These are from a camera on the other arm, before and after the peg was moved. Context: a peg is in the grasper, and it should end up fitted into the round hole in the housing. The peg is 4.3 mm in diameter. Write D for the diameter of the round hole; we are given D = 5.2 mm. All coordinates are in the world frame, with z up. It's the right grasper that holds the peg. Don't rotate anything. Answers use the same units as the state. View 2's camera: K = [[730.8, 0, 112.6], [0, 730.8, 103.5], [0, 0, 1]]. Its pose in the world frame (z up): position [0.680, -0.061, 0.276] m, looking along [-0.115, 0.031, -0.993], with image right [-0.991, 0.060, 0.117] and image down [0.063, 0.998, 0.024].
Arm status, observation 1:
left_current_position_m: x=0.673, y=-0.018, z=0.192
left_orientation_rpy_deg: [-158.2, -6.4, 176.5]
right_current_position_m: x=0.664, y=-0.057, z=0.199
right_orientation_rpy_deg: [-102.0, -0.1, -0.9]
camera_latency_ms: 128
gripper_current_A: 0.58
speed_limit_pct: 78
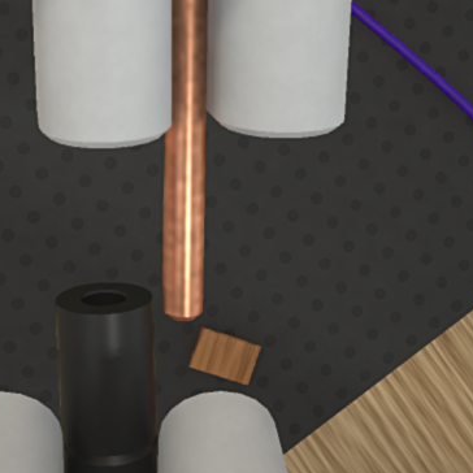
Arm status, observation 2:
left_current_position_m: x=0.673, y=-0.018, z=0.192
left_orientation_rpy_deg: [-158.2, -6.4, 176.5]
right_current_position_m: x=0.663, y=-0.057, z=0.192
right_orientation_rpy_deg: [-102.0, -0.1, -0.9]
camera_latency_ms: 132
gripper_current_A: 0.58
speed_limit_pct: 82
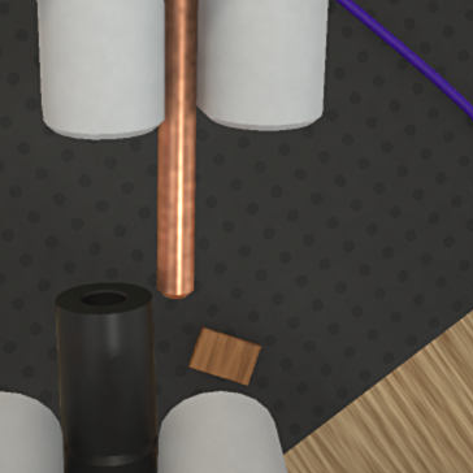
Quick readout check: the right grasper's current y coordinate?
-0.057 m

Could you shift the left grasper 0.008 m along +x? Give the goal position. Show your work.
Now at x=0.673, y=-0.018, z=0.192
Move by x=0.008, y=0.000, z=0.000
x: 0.673 + 0.008 = 0.681
y: -0.018 + 0.000 = -0.018
z: 0.192 + 0.000 = 0.192
Final answer: x=0.681, y=-0.018, z=0.192

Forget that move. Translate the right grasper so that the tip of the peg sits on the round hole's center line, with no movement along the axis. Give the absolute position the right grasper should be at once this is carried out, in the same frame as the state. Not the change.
x=0.671, y=-0.057, z=0.190
